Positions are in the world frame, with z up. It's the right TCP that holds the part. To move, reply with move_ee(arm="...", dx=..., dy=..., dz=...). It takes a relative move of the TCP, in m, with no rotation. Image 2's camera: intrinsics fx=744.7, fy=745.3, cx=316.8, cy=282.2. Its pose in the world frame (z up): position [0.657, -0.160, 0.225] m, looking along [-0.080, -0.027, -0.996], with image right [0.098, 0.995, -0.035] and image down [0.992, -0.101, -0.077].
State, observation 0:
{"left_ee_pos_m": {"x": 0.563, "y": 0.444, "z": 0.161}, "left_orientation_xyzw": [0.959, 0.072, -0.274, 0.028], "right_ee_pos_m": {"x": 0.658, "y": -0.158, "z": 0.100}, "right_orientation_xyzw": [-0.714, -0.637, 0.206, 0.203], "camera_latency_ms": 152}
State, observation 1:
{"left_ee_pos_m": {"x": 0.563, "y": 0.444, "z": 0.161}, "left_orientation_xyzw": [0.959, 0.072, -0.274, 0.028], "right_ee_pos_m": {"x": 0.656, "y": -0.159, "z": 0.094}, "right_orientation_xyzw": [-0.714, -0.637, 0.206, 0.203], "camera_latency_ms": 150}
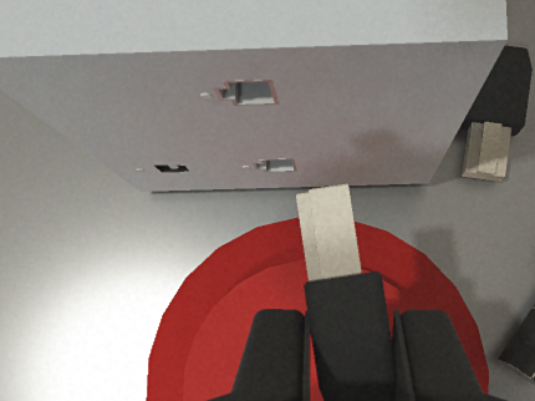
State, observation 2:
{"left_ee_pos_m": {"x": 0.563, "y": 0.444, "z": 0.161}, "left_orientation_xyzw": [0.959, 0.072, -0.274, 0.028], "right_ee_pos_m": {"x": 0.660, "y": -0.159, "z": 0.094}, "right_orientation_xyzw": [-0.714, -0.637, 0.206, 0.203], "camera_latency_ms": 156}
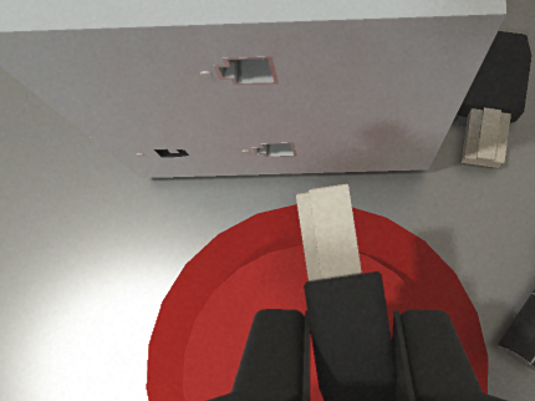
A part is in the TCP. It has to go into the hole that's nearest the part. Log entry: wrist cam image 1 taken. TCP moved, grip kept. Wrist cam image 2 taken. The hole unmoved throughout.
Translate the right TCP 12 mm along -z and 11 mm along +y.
move_ee(arm="right", dx=0.000, dy=0.011, dz=-0.012)
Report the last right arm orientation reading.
[-0.714, -0.637, 0.206, 0.203]
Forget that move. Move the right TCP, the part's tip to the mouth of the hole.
move_ee(arm="right", dx=-0.025, dy=-0.012, dz=-0.007)
